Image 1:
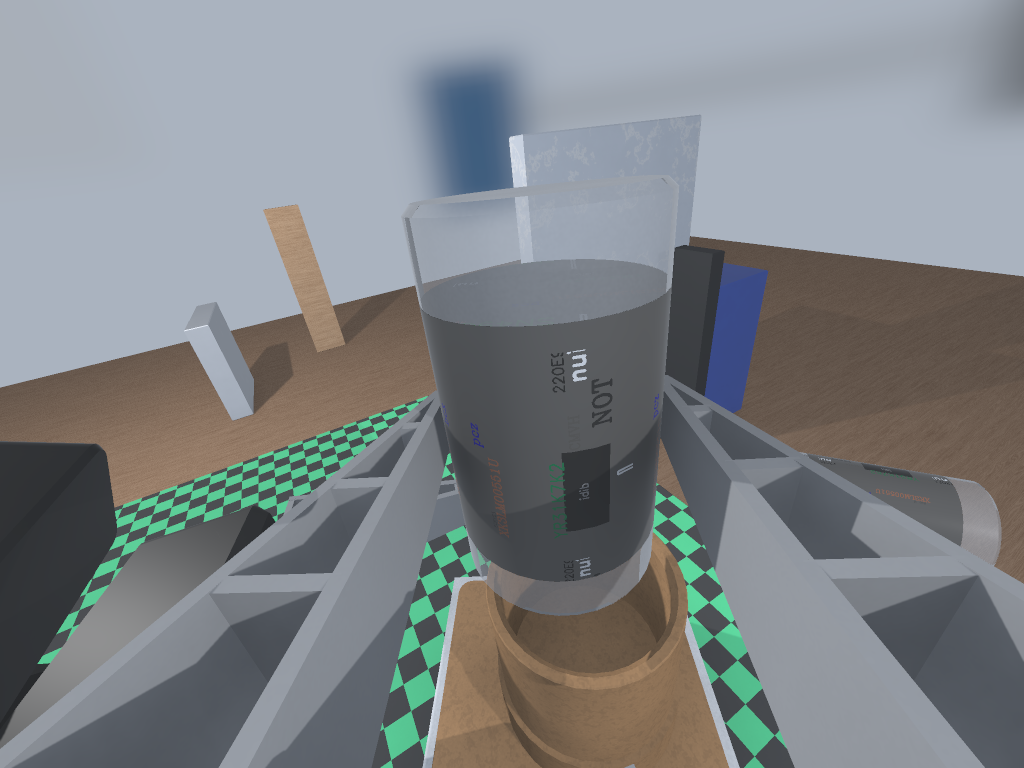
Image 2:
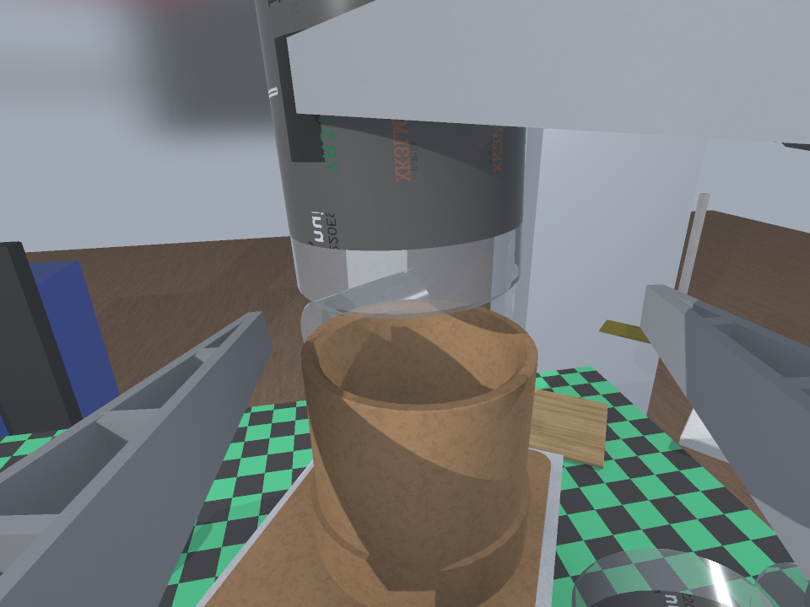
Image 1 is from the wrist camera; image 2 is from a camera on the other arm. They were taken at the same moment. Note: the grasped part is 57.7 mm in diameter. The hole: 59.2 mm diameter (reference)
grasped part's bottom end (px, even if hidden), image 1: (558, 535)
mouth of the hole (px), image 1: (582, 577)
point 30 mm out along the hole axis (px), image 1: (580, 517)
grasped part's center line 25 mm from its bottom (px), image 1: (554, 475)
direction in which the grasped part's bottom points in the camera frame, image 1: [0.10, 0.89, 0.45]
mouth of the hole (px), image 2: (418, 342)
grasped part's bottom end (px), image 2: (408, 278)
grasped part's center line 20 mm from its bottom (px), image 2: (404, 203)
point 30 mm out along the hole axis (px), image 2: (417, 244)
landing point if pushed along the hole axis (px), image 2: (410, 353)
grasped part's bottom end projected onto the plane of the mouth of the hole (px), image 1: (562, 578)
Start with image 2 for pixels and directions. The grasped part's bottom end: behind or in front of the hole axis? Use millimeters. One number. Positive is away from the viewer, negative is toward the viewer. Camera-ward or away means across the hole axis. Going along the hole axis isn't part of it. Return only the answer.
-7
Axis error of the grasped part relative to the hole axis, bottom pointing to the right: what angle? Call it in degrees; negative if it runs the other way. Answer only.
+2
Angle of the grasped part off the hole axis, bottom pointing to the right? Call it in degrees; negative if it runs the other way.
+2
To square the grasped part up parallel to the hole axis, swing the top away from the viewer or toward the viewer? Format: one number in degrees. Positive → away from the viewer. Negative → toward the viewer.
-1
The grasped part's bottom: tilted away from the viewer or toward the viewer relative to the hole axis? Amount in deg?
toward, 1°
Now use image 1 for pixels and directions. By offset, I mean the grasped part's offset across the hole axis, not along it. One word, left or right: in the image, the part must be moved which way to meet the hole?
right
